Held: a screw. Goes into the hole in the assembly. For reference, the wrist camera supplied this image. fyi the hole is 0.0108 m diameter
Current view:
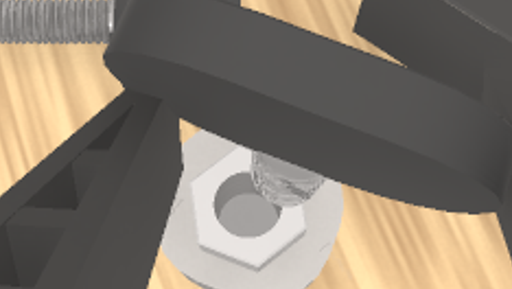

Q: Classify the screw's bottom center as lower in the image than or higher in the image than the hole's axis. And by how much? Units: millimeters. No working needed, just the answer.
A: higher, 2 mm
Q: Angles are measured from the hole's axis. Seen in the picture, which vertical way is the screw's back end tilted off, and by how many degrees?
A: Down, 4.3°
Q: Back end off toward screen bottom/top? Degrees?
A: Toward screen bottom, 4.3°
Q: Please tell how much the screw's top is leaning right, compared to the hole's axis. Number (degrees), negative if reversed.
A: 0.8
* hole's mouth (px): (247,204)
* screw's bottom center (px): (286,171)
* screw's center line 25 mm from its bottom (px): (298,140)
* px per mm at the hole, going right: 6.4
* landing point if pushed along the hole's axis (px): (282,194)
